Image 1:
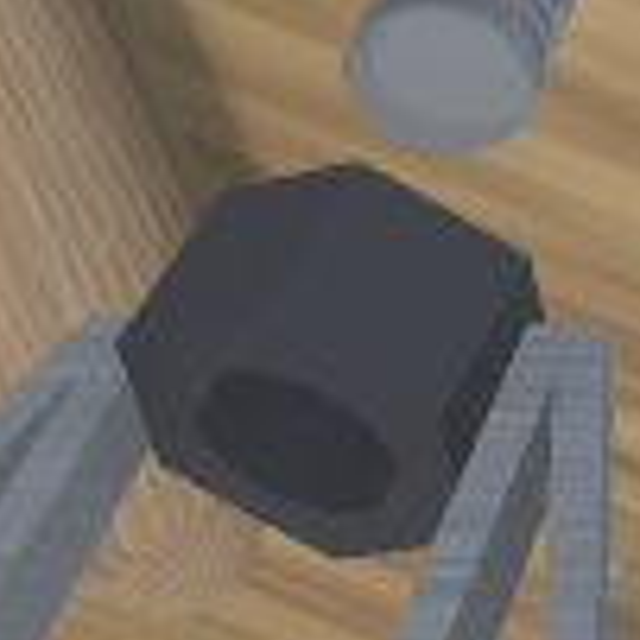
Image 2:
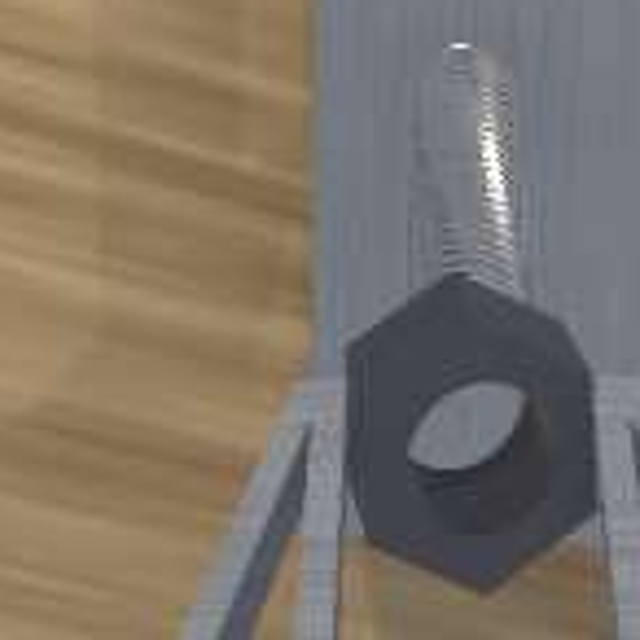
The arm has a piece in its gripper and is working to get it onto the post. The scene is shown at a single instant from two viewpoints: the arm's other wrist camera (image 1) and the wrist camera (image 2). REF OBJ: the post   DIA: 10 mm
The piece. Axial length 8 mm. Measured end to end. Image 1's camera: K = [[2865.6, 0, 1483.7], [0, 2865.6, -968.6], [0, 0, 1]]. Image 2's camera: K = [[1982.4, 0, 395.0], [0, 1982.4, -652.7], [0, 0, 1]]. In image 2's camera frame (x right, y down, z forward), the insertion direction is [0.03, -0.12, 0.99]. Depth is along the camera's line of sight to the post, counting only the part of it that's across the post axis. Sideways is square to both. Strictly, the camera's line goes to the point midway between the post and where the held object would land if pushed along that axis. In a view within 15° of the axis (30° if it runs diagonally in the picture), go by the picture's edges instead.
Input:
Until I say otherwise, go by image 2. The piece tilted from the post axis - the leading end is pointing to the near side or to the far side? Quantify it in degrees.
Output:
far side, 8°

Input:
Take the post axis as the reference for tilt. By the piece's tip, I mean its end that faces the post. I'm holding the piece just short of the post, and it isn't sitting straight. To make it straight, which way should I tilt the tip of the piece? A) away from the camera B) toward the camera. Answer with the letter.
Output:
B

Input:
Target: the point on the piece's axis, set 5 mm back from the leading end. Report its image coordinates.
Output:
(470, 433)

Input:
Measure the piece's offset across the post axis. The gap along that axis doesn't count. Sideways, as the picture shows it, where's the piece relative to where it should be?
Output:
Too far left

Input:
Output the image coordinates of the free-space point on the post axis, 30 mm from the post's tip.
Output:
(471, 634)

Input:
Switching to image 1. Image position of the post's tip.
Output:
(437, 86)

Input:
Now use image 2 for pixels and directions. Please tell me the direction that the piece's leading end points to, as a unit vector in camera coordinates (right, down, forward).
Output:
[-0.19, 0.01, 0.98]

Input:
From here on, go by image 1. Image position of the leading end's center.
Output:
(394, 280)

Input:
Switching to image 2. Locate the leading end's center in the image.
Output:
(454, 396)

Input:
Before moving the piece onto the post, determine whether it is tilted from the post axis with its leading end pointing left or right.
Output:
left

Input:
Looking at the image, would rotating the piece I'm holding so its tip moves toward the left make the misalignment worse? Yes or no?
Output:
Yes

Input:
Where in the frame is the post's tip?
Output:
(467, 337)

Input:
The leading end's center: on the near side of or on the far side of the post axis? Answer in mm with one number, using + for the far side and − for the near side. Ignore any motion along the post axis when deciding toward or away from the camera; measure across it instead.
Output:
-2.2

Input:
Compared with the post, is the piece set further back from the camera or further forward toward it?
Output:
Further forward

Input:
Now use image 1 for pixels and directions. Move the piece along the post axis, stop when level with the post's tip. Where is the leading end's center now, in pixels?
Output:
(461, 119)

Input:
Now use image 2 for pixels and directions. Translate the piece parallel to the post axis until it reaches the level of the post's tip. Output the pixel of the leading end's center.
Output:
(454, 310)

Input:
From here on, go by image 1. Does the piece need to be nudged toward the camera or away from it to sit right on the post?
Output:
Toward it

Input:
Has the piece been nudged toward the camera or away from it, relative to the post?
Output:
Away from it

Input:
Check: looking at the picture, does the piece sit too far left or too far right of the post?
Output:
Too far right

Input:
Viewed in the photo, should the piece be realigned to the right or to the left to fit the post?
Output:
Left
